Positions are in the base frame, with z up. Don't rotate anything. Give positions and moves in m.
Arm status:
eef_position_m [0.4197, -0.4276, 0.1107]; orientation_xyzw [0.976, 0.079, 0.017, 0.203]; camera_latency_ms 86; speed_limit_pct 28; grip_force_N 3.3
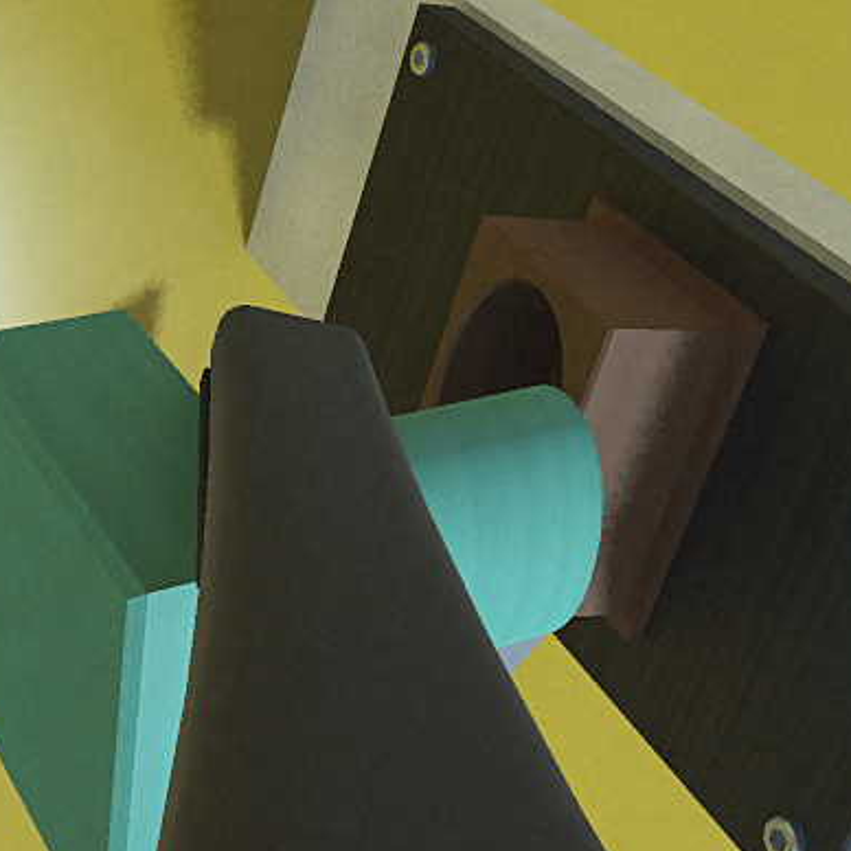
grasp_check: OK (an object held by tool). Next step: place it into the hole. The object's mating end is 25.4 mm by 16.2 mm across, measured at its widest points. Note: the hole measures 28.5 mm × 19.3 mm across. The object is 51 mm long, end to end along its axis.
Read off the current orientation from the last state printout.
[0.976, 0.079, 0.017, 0.203]

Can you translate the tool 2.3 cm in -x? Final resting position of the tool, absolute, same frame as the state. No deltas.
[0.3967, -0.4276, 0.1107]
